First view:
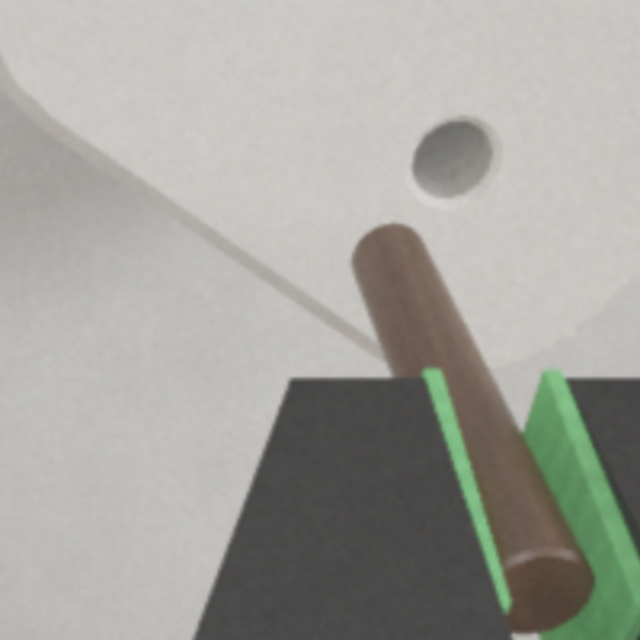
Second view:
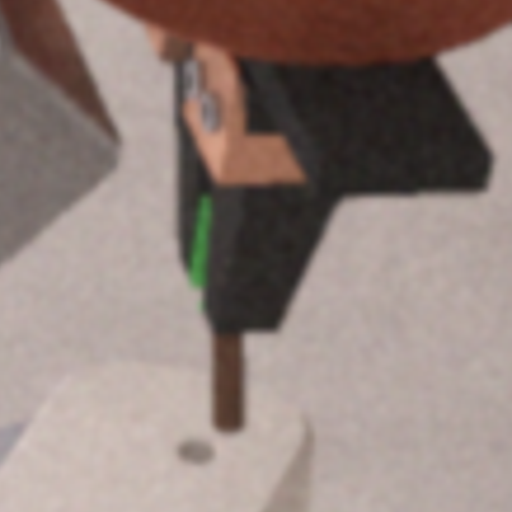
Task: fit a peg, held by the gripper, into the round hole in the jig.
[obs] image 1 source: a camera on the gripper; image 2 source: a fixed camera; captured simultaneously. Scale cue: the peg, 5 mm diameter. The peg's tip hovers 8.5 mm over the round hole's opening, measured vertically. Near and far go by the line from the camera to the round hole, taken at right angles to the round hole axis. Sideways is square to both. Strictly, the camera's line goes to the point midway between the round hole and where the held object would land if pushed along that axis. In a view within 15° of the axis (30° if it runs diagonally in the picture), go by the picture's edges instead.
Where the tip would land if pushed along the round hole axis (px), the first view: (367, 203)
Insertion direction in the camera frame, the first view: [0.00, -0.65, 0.76]
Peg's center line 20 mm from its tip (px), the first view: (456, 413)
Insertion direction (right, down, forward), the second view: [0.00, 0.74, 0.67]
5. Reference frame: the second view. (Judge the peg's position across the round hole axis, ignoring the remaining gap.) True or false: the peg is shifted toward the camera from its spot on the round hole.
True
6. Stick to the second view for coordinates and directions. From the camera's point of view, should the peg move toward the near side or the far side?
Toward the far side.
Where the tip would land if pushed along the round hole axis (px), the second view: (227, 470)
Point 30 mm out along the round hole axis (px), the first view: (580, 395)
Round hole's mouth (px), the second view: (197, 450)
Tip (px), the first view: (387, 257)
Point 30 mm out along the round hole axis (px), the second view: (202, 285)
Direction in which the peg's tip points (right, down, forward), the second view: [0.04, 0.74, 0.68]
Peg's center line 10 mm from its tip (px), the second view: (228, 370)
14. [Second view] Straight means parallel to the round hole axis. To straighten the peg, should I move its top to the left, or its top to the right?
Top to the right
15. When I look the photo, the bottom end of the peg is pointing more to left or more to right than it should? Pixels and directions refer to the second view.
right
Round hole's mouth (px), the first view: (453, 163)
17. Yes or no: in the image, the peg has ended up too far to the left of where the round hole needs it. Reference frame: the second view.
No
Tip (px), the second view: (228, 425)
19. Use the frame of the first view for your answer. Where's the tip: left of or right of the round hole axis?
Left
